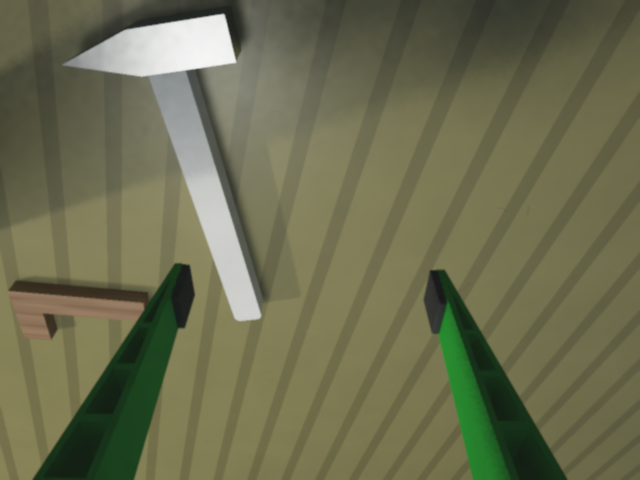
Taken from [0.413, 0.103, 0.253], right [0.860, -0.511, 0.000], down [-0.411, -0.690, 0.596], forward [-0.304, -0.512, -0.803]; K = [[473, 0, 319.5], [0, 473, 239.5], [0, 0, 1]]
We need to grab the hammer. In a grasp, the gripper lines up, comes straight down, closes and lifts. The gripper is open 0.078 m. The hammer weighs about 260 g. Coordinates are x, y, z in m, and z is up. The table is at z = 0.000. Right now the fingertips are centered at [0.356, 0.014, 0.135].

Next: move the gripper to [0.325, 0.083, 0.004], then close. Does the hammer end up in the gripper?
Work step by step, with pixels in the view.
Open fingertips: [110, 40] and [267, 45]
Their height above the table: 0.004 m
Way in: a finger hits the hammer at [100, 63].
Answer: No.
